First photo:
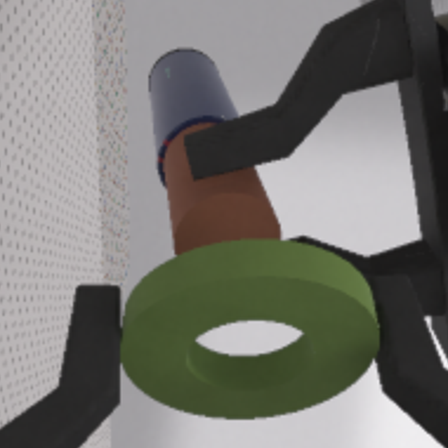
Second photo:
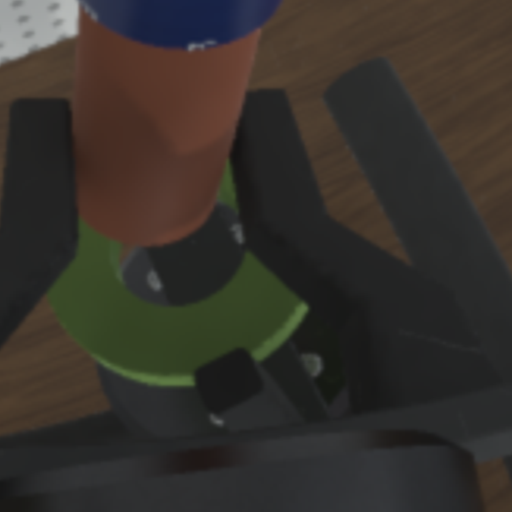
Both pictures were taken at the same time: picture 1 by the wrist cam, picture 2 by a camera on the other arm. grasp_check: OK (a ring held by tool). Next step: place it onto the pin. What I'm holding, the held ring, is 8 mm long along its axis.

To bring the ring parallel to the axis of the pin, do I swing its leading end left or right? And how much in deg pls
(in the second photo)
Right, 14 degrees
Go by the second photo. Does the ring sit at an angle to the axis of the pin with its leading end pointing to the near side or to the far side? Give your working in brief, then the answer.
Leading end at (178, 240)
10 mm back along its center line: (187, 258)
If it were straight, that would be at (170, 269)
The difference has a component of 11.9 px to the far side
At about 4.97 px/mm, that's 11.9 / 4.97 = 2.4 mm
Its rear end leans asin(2.4 / 10) = 14° that way, so its leading end points to the near side
Answer: Near side
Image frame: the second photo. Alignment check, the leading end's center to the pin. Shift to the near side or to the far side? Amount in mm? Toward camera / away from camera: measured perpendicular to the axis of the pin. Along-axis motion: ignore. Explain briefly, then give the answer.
The second photo: leading end at (178, 240), pin at (143, 181)
The first photo: leading end at (248, 321), pin at (228, 242)
Let g be the gap along the axis, d the offset away from the second photo's camera, and s the offset to the right in the second photo
s ≈ 7.2 mm
In the second photo it looks 8.9 mm out along the axis: 0.56 g - 0.83 d + 0.04 s = 8.9
In the first photo it looks -0.2 mm across the axis (right is positive): -0.96 d + 0.27 s = -0.2
Solving: g = 18.7 mm, d = 2.2 mm
Answer: Near side, 2.2 mm
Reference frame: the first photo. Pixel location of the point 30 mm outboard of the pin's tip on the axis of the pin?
(250, 324)
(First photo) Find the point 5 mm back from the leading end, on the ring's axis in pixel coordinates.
(249, 343)
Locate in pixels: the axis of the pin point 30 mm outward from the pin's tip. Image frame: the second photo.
(125, 276)
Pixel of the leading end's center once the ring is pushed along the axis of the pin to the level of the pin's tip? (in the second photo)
(193, 178)
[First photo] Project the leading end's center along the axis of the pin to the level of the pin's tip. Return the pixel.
(235, 272)
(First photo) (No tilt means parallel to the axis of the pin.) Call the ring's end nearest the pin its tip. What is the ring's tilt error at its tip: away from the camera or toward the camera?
The tip is off by 17° toward the camera.
